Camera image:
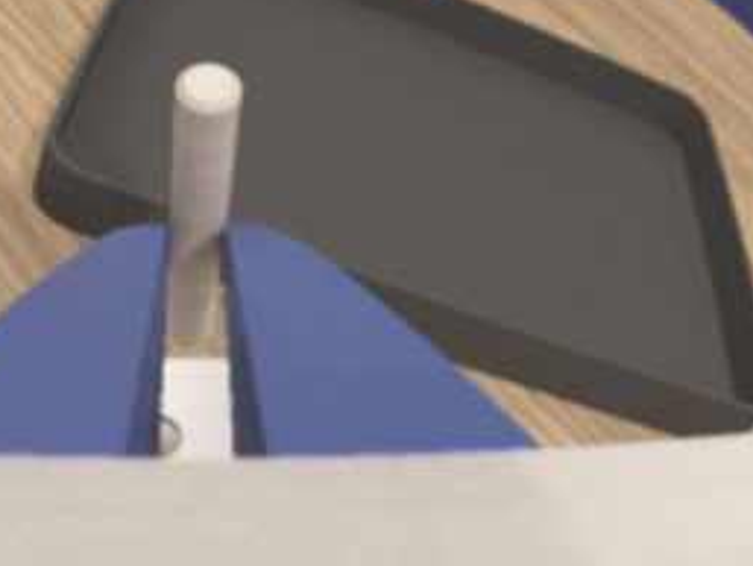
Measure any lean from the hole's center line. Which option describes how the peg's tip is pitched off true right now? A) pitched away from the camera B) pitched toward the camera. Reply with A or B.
A
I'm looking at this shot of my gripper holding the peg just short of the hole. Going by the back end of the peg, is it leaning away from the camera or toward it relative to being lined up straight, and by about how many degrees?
Toward the camera, 9°
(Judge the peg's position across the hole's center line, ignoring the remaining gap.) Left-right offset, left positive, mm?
-5.1 mm
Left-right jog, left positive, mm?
5.1 mm
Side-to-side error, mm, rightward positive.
5.1 mm
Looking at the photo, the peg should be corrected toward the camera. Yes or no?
Yes
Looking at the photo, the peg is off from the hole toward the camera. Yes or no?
No
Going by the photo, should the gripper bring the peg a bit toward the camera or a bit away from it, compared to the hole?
A bit toward the camera, 3.3 mm.
